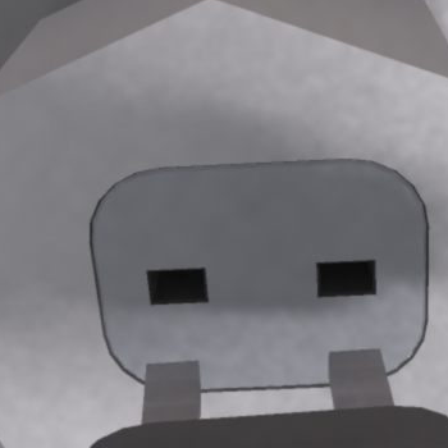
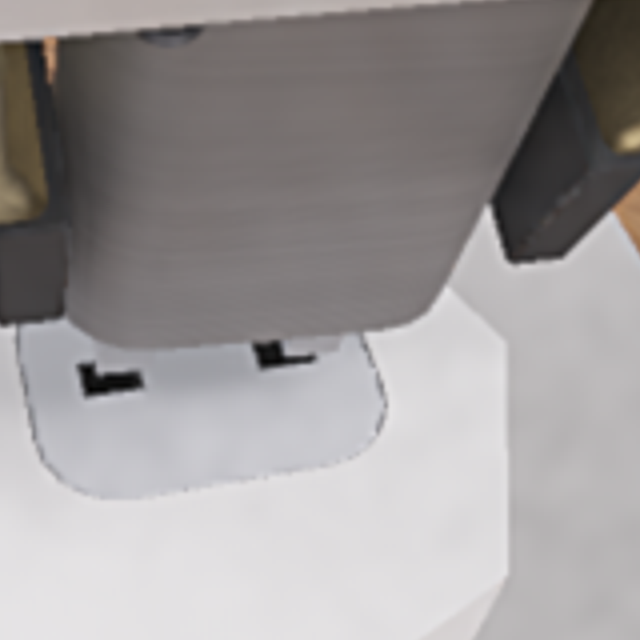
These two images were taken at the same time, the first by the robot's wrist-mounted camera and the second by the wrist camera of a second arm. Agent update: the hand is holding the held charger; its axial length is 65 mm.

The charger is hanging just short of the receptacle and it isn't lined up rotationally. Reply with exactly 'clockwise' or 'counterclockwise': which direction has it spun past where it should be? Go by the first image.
clockwise

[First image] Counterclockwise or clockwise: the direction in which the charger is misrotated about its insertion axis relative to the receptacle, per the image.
clockwise

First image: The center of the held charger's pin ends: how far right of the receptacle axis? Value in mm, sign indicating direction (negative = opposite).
0

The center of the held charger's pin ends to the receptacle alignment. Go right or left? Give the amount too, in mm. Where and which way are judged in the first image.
0 mm

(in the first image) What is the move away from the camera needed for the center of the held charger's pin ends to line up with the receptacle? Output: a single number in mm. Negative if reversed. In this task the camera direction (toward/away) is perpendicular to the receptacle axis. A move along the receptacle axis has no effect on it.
-5

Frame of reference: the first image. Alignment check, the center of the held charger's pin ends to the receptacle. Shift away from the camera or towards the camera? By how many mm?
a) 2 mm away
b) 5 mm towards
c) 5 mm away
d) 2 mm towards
b

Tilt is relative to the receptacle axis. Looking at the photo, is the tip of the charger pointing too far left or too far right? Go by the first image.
It's pointing too far left.

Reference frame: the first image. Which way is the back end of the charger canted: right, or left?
It's canted right.

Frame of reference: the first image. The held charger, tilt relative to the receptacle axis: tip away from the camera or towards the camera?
Towards

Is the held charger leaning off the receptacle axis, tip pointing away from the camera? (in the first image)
No

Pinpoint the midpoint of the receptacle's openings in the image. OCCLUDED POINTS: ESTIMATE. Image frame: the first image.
[262, 282]

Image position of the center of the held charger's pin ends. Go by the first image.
[264, 365]

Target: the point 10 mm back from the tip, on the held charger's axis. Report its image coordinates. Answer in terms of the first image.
[269, 429]

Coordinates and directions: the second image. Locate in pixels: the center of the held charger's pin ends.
[215, 350]

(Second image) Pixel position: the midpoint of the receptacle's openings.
[198, 362]

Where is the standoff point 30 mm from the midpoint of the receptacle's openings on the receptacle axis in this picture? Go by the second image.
[217, 193]

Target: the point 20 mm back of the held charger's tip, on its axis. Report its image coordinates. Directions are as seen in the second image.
[246, 242]

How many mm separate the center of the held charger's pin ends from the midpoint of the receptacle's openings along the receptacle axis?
10 mm

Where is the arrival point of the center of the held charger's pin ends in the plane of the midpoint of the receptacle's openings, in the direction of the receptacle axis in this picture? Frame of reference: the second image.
[209, 398]

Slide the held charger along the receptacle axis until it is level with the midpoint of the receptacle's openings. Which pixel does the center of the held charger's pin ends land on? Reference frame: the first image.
[265, 317]

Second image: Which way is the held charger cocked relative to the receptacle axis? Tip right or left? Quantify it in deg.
5° left

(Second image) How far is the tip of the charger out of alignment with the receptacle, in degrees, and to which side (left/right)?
5 degrees, left
